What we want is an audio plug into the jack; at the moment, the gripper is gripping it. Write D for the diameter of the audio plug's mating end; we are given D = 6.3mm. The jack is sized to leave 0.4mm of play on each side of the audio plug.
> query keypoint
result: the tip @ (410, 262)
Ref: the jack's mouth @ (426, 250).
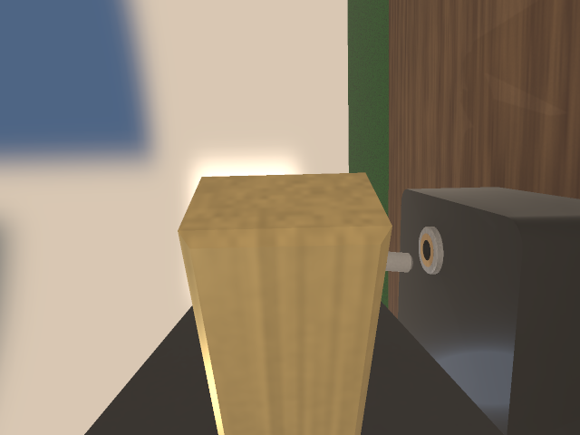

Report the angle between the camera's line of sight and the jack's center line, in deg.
69
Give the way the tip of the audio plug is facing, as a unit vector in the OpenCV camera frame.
[1.00, 0.08, 0.04]
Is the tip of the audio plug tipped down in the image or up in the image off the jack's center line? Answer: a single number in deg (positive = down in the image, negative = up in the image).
5
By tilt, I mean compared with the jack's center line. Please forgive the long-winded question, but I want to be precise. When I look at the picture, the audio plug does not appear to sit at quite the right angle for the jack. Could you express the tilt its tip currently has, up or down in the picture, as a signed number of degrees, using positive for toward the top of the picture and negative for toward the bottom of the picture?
-5°
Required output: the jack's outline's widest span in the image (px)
20
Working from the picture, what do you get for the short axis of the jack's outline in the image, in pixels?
8
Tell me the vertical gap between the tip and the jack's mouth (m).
0.0079
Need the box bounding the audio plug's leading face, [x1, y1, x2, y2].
[407, 256, 413, 269]
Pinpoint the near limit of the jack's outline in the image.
(430, 249)
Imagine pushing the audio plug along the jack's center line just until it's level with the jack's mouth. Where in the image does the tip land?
(434, 262)
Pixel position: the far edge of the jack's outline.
(422, 250)
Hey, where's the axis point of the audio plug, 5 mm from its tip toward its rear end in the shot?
(395, 261)
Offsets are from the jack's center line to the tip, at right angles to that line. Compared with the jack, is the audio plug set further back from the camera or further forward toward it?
Further forward
